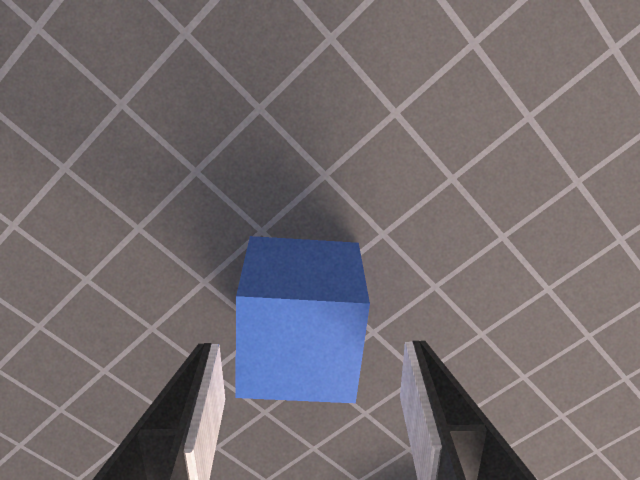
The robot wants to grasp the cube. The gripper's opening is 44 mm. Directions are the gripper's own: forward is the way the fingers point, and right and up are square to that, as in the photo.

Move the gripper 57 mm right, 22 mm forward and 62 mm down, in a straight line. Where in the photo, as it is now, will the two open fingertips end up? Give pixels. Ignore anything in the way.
[415, 467] and [545, 465]

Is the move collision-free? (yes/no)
no
